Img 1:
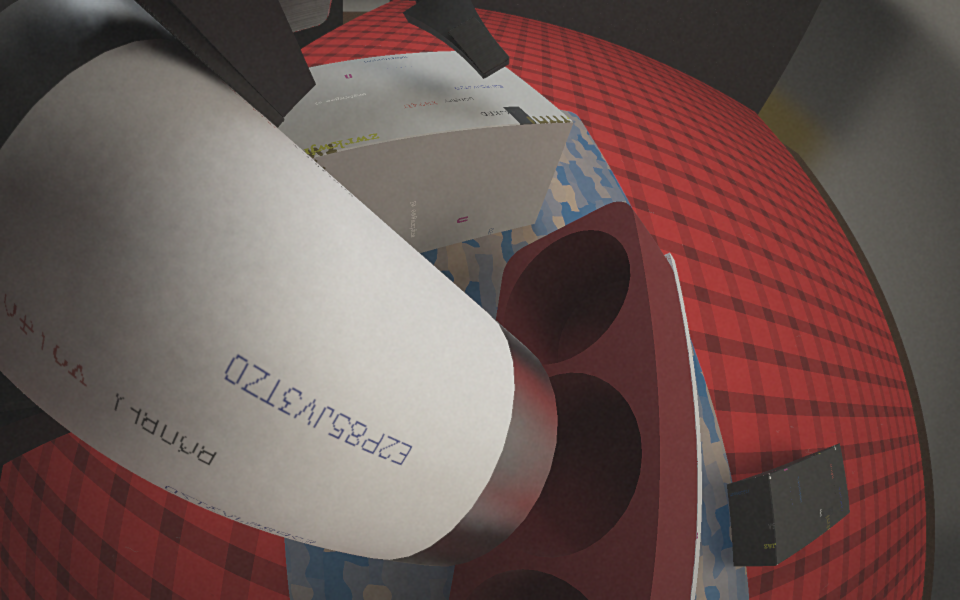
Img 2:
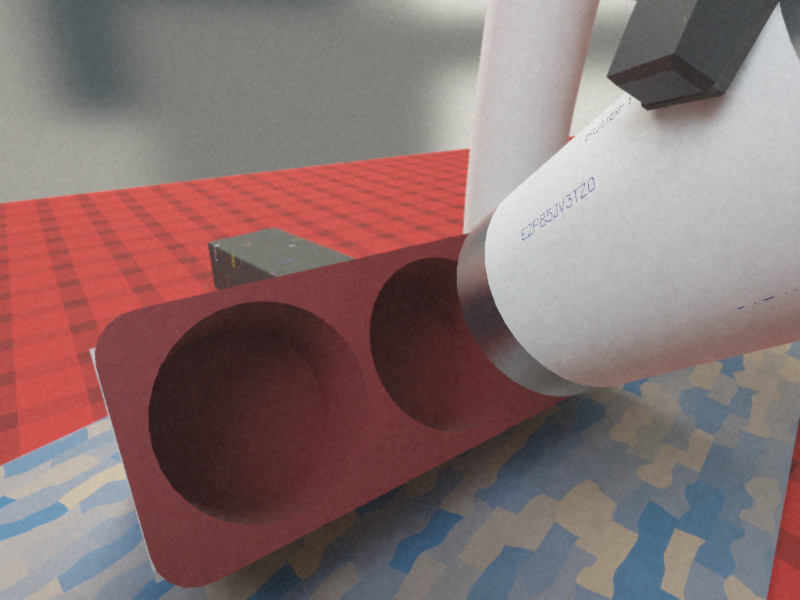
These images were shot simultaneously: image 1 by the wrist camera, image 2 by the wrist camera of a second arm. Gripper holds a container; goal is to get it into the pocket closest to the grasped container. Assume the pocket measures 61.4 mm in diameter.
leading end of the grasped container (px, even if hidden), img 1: [451, 444]
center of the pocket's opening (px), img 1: [550, 462]
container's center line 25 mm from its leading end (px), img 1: [361, 401]
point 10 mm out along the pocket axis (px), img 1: [531, 456]
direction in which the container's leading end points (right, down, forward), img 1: [0.62, 0.55, 0.55]
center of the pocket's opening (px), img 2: [449, 340]
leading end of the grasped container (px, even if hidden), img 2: [540, 298]
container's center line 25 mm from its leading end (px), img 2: [604, 265]
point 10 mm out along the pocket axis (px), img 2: [465, 335]
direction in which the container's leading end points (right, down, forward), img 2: [-0.39, 0.34, 0.86]
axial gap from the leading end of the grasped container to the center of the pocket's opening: 42.8 mm
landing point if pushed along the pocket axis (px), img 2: [455, 328]
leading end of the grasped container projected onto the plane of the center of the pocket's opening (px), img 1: [557, 475]
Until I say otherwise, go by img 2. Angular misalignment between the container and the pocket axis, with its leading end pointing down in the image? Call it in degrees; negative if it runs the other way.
6
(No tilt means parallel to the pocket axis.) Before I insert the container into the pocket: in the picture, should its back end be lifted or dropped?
Dropped
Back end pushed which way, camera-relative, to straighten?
Away from the camera.
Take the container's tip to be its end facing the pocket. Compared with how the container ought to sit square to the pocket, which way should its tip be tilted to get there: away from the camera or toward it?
Toward it
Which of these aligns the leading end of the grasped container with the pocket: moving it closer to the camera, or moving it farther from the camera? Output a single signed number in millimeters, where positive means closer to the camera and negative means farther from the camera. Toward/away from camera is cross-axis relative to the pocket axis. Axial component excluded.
4.3
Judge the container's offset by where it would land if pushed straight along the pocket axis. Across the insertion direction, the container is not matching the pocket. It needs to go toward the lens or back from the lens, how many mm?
Toward the lens, 4.3 mm.
